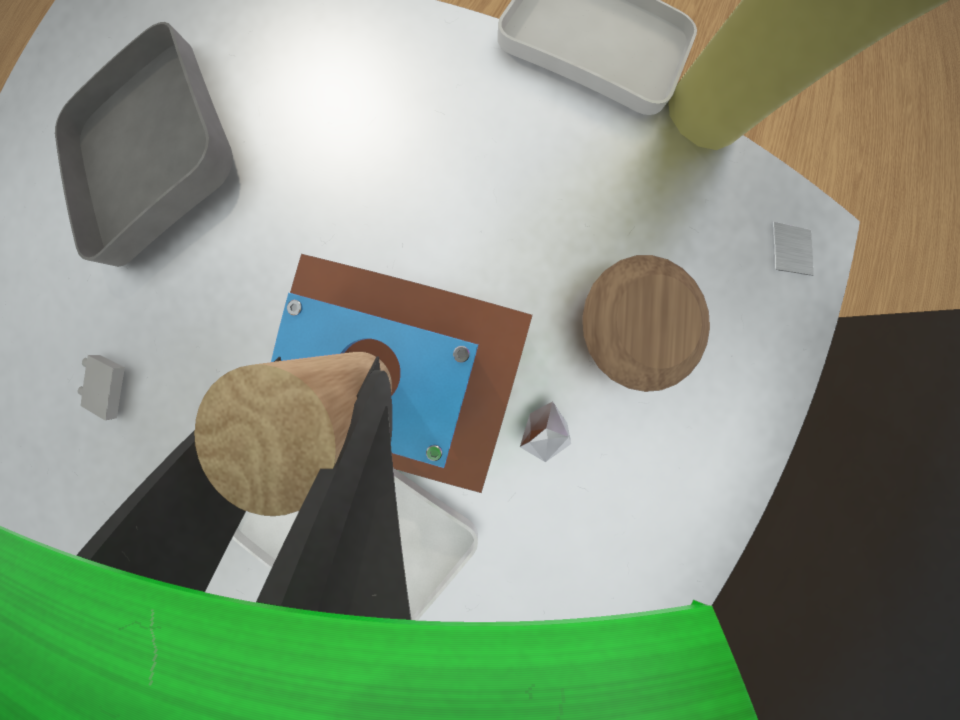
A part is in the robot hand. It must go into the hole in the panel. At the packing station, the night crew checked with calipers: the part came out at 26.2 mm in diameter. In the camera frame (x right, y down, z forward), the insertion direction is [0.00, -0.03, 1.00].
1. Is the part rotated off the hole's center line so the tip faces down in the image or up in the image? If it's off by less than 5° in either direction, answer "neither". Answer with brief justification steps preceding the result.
Tip at (358,385)
50 mm back along its center line: (331,401)
If it were straight, that would be at (314,399)
The difference has a component of 1.3 px down in the image
At about 3.47 px/mm, that's 1.3 / 3.47 = 0.4 mm
Its rear end leans asin(0.4 / 50) = 0° that way
So: neither

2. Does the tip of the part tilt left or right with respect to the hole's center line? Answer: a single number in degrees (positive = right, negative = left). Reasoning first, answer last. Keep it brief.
Tip at (358,385)
50 mm back along its center line: (331,401)
If it were straight, that would be at (314,399)
The difference has a component of 16.5 px right
At about 3.24 px/mm, that's 16.5 / 3.24 = 5.1 mm
Its rear end leans asin(5.1 / 50) = 6° that way, so its tip points left
So: -6

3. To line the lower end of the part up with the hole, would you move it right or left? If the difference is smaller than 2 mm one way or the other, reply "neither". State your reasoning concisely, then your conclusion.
Tip at (358,385), hole at (367,372)
Gap along the axis ≈ 10.6 mm
Pushed straight in, it lands at (365,383)
Its miss has a component of 2.0 px left
Scale that way ≈ 2.32 px/mm
Offset = 2.0 / 2.32 = 0.9 mm
So: neither

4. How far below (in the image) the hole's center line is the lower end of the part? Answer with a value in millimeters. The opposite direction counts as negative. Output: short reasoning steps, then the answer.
Tip at (358,385), hole at (367,372)
Gap along the axis ≈ 10.6 mm
Pushed straight in, it lands at (365,383)
Its miss has a component of 10.7 px down in the image
Scale that way ≈ 2.41 px/mm
Offset = 10.7 / 2.41 = 4.4 mm
So: +4.4
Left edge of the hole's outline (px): (335,372)
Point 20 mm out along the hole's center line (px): (354,375)
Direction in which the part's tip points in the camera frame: [-0.10, -0.04, 0.99]
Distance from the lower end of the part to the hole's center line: 4.5 mm
